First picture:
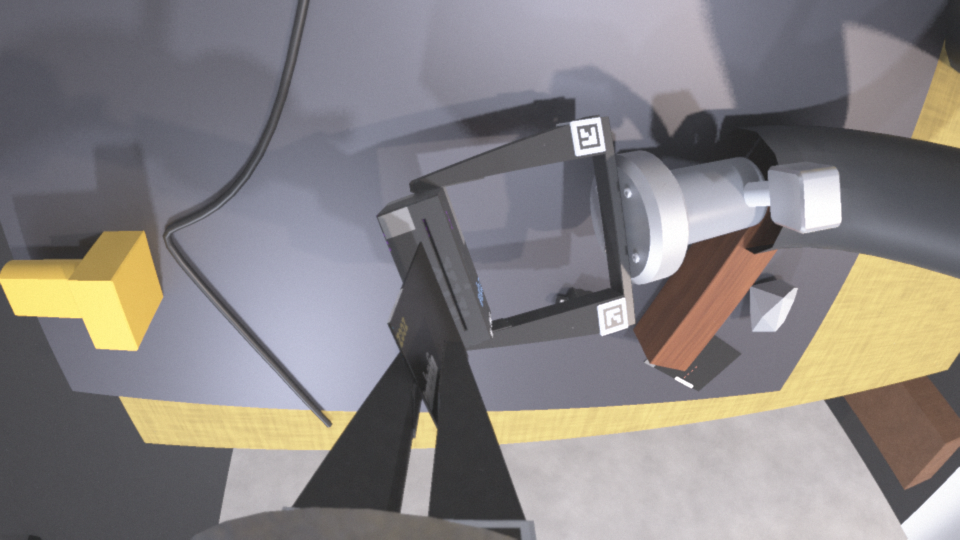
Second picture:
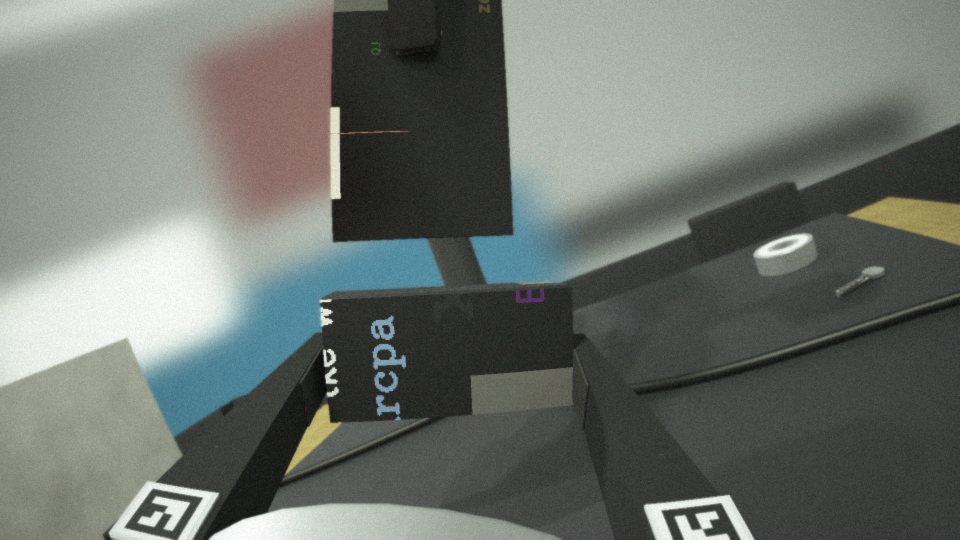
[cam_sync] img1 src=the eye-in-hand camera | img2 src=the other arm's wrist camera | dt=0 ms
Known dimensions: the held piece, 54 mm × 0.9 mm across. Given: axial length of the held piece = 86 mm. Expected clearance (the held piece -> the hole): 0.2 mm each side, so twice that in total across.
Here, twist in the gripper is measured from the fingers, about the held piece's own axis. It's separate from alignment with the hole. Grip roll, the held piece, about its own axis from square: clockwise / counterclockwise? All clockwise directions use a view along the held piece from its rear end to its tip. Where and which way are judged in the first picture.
counterclockwise

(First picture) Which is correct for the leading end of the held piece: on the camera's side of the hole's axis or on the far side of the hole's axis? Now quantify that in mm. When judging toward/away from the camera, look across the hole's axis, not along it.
far side, 6 mm

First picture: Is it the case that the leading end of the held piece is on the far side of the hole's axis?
yes

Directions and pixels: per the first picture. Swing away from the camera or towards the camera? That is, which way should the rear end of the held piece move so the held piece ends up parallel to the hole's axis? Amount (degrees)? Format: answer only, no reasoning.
0°
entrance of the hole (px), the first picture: [445, 276]
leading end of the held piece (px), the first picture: [444, 300]
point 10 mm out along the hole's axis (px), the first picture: [443, 283]
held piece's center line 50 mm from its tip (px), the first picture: [437, 352]
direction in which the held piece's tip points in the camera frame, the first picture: [-0.01, -0.29, 0.96]
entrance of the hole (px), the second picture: [446, 289]
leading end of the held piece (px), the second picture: [423, 238]
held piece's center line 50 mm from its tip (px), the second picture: [419, 76]
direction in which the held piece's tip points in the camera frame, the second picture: [0.04, 1.00, 0.03]
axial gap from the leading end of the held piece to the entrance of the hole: 15 mm
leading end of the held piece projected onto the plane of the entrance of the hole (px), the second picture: [426, 289]
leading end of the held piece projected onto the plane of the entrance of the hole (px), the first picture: [446, 289]
